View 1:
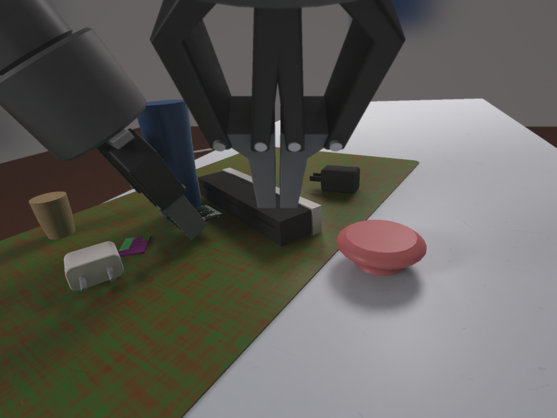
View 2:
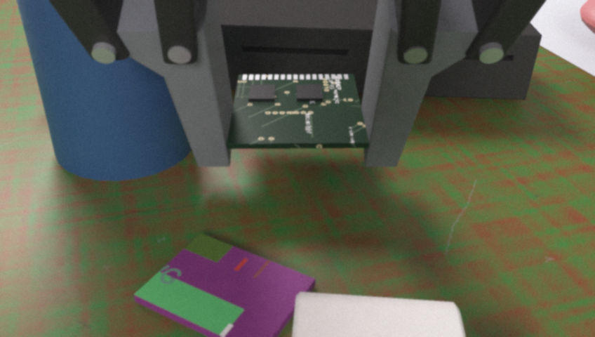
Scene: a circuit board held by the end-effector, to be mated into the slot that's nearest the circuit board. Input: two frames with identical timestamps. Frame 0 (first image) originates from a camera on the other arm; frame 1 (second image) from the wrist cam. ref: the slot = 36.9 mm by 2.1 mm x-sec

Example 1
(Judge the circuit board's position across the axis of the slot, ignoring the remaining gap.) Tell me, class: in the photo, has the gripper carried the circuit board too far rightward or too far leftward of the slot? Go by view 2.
It has carried it too far rightward.
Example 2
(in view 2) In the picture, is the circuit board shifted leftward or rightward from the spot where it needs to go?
It's shifted rightward.
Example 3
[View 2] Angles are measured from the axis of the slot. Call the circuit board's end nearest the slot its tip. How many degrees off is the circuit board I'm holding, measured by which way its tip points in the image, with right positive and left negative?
-2°
